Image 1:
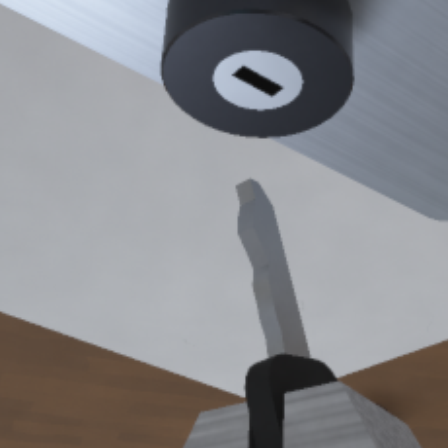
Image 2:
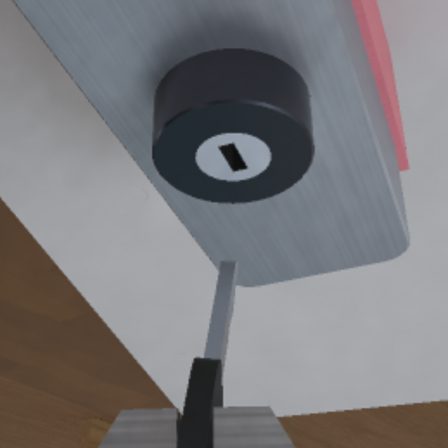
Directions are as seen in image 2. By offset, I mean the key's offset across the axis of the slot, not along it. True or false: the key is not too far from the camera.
False
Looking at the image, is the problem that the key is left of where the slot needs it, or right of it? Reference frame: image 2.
It's left of it.
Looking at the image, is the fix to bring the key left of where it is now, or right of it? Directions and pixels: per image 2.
The fix is to bring it right.
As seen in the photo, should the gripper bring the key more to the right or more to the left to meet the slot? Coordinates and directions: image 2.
It should bring it more to the right.
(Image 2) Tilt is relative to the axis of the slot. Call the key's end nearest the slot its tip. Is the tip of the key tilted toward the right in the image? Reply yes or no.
yes
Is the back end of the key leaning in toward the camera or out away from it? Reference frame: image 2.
toward
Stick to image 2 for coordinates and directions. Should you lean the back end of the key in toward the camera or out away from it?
away
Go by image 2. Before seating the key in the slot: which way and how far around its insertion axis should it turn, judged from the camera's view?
counterclockwise 19°
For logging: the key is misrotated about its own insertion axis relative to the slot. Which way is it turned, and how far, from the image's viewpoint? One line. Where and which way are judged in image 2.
clockwise 19 degrees
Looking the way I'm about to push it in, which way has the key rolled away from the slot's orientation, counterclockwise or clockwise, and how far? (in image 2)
Clockwise, 19°.
